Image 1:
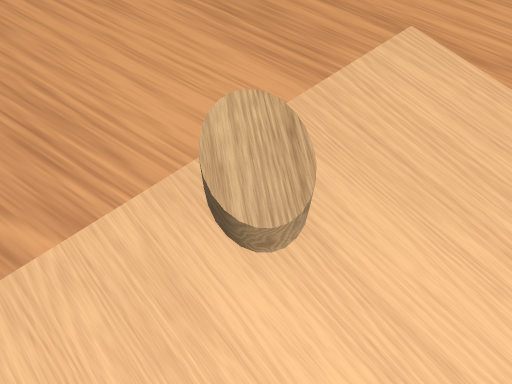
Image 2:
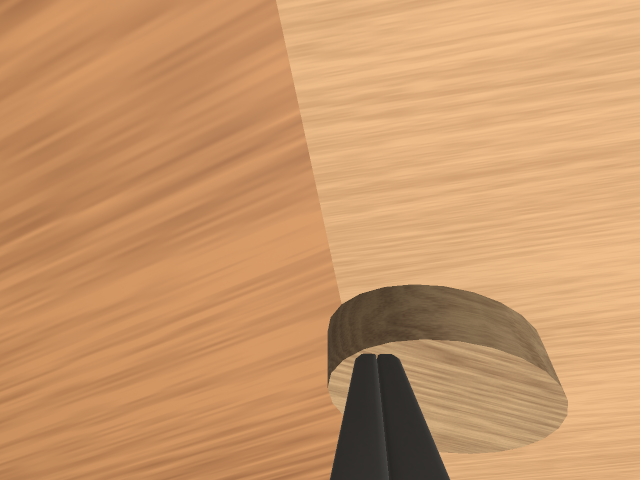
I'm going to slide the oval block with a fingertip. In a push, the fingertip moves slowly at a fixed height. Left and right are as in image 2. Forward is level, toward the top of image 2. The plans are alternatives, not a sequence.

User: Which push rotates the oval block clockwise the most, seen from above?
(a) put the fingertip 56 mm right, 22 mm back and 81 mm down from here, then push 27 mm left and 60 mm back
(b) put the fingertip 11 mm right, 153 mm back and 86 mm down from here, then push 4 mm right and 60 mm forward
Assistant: (b)
